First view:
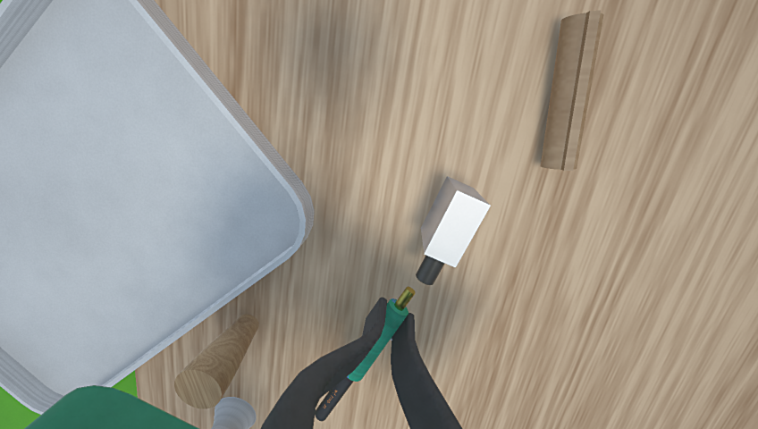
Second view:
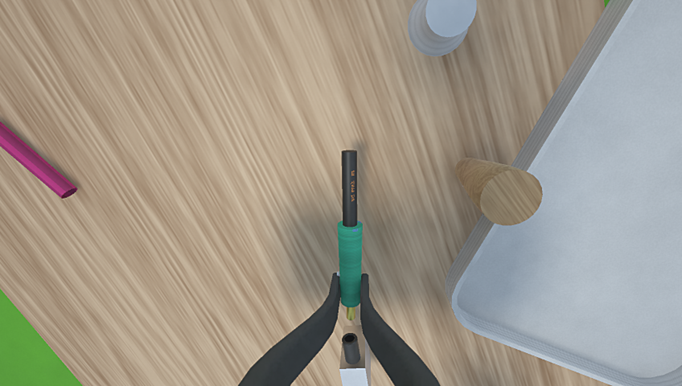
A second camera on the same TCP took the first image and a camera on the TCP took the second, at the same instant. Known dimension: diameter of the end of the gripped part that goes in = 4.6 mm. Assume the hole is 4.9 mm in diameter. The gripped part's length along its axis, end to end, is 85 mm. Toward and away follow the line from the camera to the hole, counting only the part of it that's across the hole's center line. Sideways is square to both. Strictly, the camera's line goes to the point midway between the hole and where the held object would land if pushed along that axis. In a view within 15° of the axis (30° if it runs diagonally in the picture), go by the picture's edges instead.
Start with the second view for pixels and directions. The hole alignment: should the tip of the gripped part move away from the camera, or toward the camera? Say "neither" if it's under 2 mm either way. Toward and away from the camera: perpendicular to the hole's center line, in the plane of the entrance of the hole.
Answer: Toward

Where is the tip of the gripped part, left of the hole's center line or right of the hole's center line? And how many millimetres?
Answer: 2.4 mm right

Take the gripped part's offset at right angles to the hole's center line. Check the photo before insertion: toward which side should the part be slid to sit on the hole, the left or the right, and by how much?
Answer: The left, 2.4 mm

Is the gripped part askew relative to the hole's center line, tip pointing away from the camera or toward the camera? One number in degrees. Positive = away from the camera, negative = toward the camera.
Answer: 1

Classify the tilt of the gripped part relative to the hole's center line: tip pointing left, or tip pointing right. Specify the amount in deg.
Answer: 7 deg left

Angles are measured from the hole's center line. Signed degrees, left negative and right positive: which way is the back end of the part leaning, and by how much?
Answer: +7°
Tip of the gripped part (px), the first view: [411, 290]
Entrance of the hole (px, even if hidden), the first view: [424, 279]
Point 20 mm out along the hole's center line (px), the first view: [403, 317]
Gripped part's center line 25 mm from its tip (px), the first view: [381, 331]
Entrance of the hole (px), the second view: [349, 338]
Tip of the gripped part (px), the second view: [350, 317]
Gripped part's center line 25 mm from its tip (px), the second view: [350, 274]
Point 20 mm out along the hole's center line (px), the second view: [343, 305]
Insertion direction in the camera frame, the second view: [0.15, 0.95, 0.29]
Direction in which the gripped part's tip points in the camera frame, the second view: [0.02, 0.96, 0.30]
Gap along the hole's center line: 8.9 mm
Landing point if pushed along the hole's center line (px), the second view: [353, 331]
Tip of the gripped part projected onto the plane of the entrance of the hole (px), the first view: [420, 273]

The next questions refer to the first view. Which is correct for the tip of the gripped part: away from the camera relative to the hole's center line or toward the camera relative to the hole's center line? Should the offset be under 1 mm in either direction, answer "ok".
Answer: Away

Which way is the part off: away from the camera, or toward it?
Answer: away
